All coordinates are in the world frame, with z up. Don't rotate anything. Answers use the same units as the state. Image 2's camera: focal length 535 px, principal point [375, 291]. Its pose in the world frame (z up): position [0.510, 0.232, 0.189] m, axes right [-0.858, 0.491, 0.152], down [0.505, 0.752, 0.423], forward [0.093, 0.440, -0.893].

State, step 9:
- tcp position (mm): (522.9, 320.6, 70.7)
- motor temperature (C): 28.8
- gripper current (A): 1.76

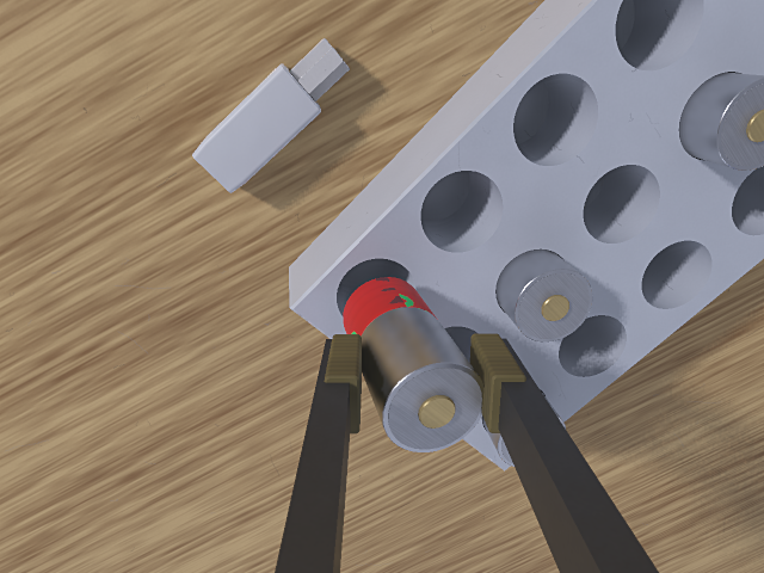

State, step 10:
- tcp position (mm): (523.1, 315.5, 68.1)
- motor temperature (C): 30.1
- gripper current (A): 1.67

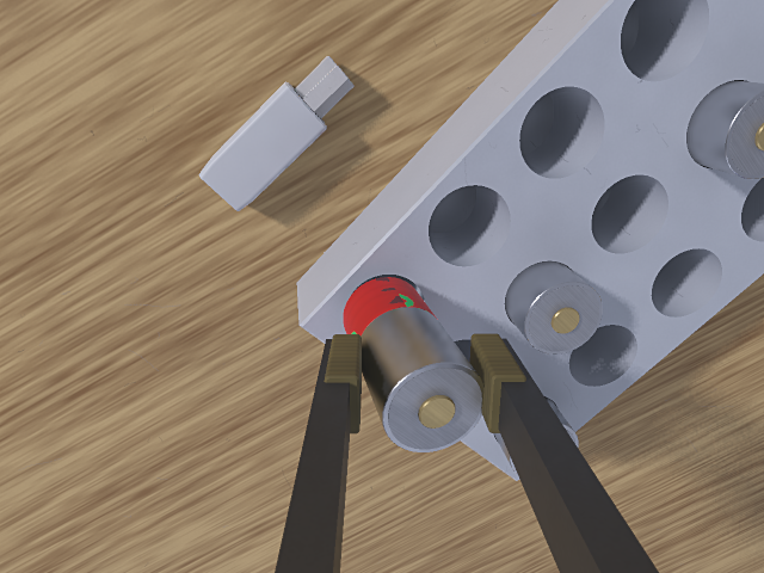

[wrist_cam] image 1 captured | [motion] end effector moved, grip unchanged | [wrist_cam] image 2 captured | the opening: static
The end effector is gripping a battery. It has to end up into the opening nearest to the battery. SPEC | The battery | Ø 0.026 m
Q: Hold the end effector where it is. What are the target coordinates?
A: (523.1, 315.5, 68.1)
